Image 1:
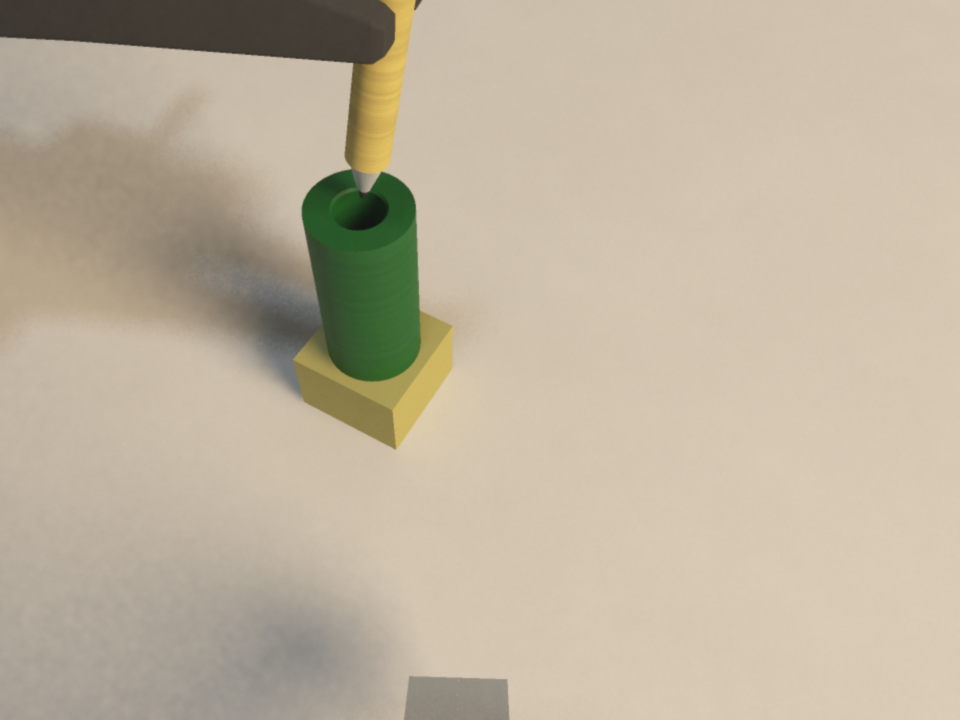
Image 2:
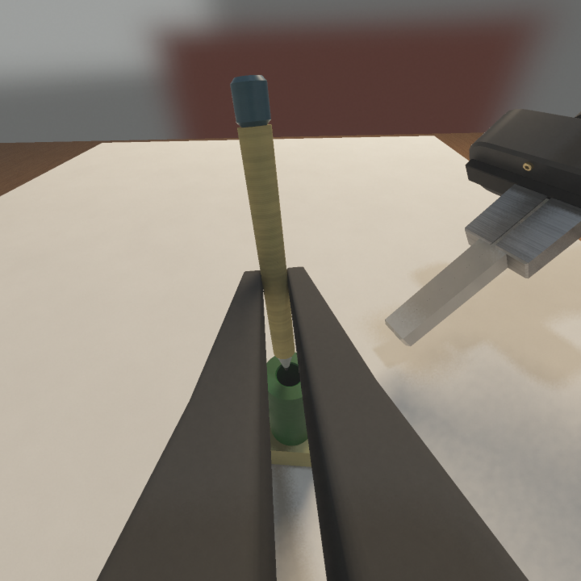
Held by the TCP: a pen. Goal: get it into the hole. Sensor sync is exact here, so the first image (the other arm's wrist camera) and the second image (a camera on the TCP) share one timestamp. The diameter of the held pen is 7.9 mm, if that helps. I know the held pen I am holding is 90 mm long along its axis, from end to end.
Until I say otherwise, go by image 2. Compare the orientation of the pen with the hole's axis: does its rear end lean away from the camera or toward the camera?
away
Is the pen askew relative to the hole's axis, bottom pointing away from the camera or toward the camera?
toward
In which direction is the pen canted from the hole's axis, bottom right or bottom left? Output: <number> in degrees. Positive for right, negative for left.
3
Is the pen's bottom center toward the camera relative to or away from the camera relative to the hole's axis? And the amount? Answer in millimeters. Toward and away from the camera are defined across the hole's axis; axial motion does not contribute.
0 mm
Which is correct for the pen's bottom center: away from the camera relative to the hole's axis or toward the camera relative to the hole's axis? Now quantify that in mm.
0 mm
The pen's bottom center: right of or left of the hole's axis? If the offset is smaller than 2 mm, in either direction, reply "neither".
neither
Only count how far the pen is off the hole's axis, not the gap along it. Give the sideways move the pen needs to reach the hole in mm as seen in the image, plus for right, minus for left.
+1 mm
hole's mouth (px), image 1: (359, 208)
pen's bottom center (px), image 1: (362, 197)
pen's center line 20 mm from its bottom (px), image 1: (373, 112)
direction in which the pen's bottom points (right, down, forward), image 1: [-0.20, 0.54, 0.82]
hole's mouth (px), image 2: (289, 374)
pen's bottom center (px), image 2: (286, 370)
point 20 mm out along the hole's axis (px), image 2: (287, 341)
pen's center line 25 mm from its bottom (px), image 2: (280, 318)
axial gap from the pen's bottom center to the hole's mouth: 2 mm
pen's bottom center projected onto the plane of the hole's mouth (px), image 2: (286, 373)
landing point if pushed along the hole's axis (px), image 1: (363, 205)
